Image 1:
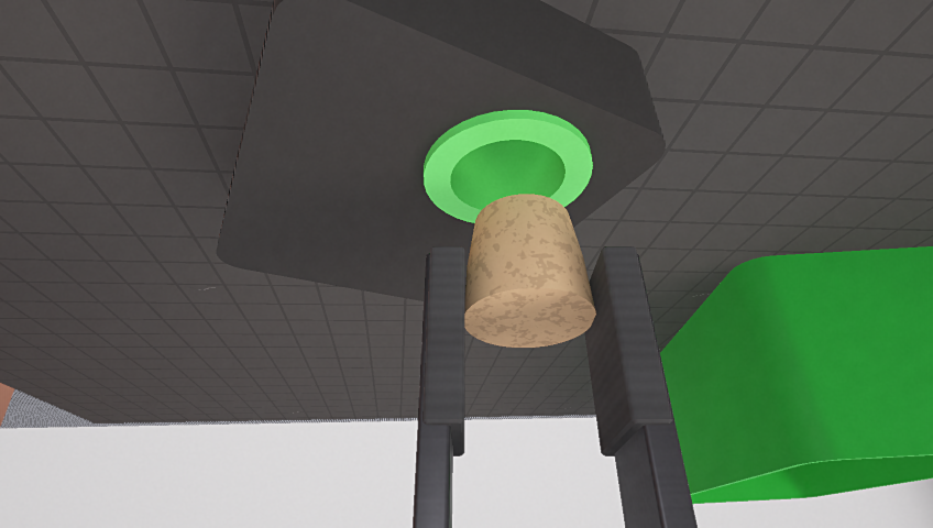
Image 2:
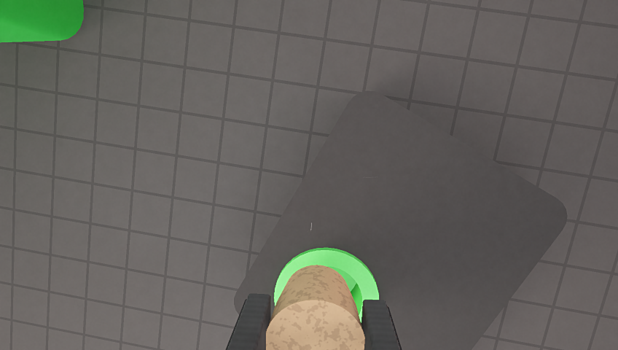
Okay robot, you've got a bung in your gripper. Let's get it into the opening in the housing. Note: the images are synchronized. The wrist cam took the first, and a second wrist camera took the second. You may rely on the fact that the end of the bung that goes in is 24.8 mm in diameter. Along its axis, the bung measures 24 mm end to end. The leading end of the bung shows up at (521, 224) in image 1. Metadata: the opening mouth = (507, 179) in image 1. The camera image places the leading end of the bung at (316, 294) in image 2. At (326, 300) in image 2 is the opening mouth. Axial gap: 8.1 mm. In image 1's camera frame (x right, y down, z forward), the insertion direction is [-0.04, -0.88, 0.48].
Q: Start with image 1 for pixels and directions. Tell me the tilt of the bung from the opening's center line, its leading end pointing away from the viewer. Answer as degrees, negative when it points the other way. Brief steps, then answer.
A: If it were straight, the bung would be seen about 57° from end-on
It's seen about 53° from end-on
Its tail end leans 57 - 53 = 4° toward the viewer, so its leading end points away from the viewer
Final answer: 4
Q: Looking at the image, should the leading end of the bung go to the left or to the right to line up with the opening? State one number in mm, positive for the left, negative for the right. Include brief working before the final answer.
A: Leading end at (521, 224), opening at (507, 179)
Gap along the axis ≈ 8.1 mm
Pushed straight in, it lands at (518, 195)
Its miss has a component of 9.2 px to the right
Scale that way ≈ 4.45 px/mm
Offset = 9.2 / 4.45 = 2.1 mm
Final answer: 2.1
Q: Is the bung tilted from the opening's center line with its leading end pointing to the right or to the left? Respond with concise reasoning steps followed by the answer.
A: Leading end at (521, 224)
20 mm back along its center line: (527, 303)
If it were straight, that would be at (531, 306)
The difference has a component of 3.2 px to the left
At about 4.93 px/mm, that's 3.2 / 4.93 = 0.6 mm
Its tail end leans asin(0.6 / 20) = 2° that way, so its leading end points to the right
Final answer: Right
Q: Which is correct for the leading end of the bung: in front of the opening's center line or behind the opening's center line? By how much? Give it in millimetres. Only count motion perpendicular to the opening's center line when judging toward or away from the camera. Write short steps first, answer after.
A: Image 1: leading end at (521, 224), opening at (507, 179)
Image 2: leading end at (316, 294), opening at (326, 300)
Let g be the gap along the axis, d the offset away from image 1's camera, and s the offset to the right in image 1
s ≈ 2.1 mm
In image 1 it looks 10.3 mm out along the axis: 0.79 g + 0.61 d - 0.01 s = 10.3
In image 2 it looks -1.5 mm out along the axis: 0.47 g - 0.87 d + 0.15 s = -1.5
Solving: g = 8.1 mm, d = 6.5 mm
Final answer: 6.5 mm behind
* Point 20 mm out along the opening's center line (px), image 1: (515, 258)
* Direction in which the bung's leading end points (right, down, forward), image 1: [0.00, -0.84, 0.54]
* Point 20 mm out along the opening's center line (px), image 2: (323, 334)
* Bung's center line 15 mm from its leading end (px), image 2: (315, 323)
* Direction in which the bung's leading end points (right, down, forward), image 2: [0.04, -0.21, 0.98]
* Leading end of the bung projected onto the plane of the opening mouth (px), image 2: (318, 283)
